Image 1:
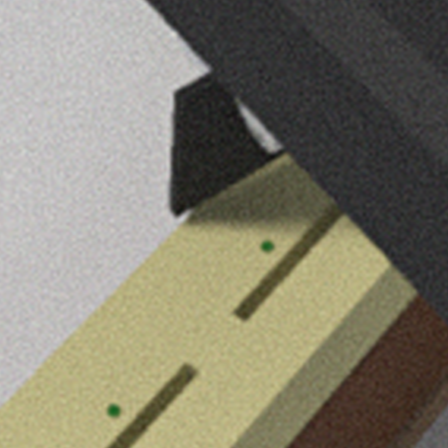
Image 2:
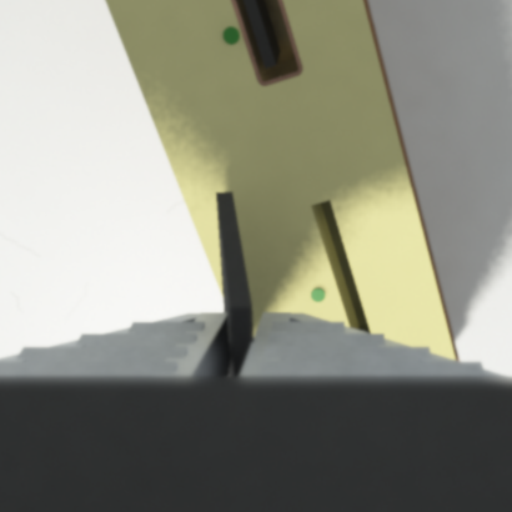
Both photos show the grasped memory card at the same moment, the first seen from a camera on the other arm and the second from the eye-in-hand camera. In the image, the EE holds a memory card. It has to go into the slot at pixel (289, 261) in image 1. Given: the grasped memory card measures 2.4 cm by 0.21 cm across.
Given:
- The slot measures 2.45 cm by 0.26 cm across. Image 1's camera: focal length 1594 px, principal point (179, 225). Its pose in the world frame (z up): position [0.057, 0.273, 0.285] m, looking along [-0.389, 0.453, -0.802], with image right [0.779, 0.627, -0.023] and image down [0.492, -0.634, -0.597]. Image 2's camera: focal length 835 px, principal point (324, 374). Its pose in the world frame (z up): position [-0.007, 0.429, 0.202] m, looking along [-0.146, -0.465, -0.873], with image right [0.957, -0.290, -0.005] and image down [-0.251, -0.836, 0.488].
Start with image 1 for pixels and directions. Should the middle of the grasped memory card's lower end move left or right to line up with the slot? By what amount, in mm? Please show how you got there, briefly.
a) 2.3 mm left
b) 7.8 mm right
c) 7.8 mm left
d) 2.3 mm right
Leading end at (238, 175), slot at (289, 261)
Gap along the axis ≈ 2.5 mm
Pushed straight in, it lands at (238, 185)
Its miss has a component of 53.3 px left
Scale that way ≈ 6.79 px/mm
Offset = 53.3 / 6.79 = 7.8 mm
Final answer: b
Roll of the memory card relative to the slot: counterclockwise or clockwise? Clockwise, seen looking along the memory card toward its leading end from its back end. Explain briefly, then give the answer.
Across its leading end, its midline runs from (172, 214) to (303, 136)
Matched to the slot, that would run from (188, 230) to (287, 121)
So it's rolled about 17° clockwise
Final answer: Clockwise
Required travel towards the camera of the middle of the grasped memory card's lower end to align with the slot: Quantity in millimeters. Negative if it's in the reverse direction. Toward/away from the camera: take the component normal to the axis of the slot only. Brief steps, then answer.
Image 1: leading end at (238, 175), slot at (289, 261)
Image 2: leading end at (229, 278), slot at (346, 286)
Let g be the gap along the axis, d the offset away from image 1's camera, and s the offset to the right in image 1
s ≈ -7.9 mm
In image 1 it looks 12.4 mm out along the axis: 0.58 g + 0.81 d + 0.02 s = 12.4
In image 2 it looks -1.8 mm out along the axis: 0.39 g - 0.6 d - 0.7 s = -1.8
Solving: g = 2.4 mm, d = 13.8 mm
Final answer: 13.8
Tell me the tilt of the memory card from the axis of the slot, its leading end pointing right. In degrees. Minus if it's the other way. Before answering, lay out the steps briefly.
Leading end at (238, 175)
10 mm back along its center line: (243, 140)
If it were straight, that would be at (239, 131)
The difference has a component of 4.2 px right
At about 6.96 px/mm, that's 4.2 / 6.96 = 0.6 mm
Its back end leans asin(0.6 / 10) = 3° that way, so its leading end points left
Final answer: -3
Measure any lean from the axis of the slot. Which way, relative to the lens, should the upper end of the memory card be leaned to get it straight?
Away from the lens
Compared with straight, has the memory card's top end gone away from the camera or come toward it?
Toward
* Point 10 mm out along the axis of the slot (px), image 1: (291, 219)
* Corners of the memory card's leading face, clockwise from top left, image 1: (168, 209), (299, 131), (307, 141), (176, 219)
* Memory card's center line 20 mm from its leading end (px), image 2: (239, 354)
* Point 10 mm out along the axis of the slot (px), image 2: (348, 317)
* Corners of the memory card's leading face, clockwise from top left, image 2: (215, 191), (232, 191), (241, 356), (226, 357)
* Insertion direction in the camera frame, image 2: [0.00, -0.49, 0.87]
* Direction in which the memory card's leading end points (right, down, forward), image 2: [-0.15, -0.52, 0.84]
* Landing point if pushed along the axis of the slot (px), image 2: (231, 271)
